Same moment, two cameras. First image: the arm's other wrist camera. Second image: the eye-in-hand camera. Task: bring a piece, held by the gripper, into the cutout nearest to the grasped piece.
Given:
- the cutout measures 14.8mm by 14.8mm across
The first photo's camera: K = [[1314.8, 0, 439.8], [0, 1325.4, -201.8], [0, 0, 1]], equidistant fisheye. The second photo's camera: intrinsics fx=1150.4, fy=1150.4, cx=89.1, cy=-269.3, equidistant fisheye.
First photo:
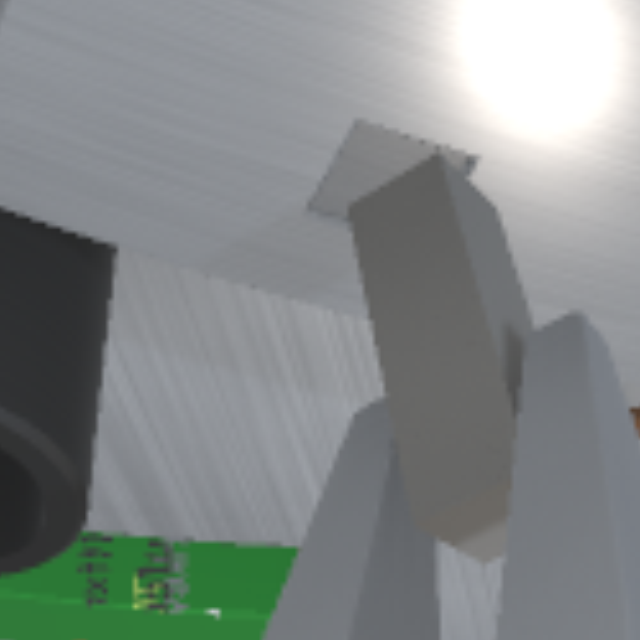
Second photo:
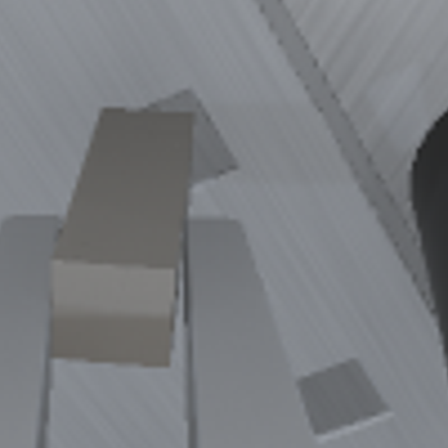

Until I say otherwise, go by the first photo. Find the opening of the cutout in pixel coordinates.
[390, 188]

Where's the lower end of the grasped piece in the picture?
[422, 207]

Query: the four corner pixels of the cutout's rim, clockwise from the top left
[359, 125], [472, 161], [419, 246], [309, 214]

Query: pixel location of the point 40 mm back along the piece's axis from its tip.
[499, 494]

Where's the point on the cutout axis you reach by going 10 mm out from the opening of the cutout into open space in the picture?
[397, 244]

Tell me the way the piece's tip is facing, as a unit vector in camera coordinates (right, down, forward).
[-0.19, -0.48, 0.86]

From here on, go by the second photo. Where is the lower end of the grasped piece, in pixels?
[146, 151]

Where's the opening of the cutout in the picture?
[167, 152]

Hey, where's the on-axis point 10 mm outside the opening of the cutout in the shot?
[163, 190]

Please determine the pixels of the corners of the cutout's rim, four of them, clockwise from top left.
[97, 132], [189, 92], [237, 170], [147, 207]

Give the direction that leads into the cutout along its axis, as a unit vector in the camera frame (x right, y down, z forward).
[0.12, -0.20, 0.97]

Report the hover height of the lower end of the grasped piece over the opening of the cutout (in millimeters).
3.6 mm

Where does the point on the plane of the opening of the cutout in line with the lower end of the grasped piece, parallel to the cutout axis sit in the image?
[148, 138]

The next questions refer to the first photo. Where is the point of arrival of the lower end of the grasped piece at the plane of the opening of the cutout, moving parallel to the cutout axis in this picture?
[419, 187]

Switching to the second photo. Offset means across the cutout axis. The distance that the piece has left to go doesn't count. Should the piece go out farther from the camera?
Yes

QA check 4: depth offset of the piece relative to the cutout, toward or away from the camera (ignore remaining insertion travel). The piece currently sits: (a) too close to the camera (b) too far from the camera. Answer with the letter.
a

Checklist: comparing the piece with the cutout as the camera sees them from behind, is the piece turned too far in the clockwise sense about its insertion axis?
Yes

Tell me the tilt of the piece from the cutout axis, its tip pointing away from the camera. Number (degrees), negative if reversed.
7
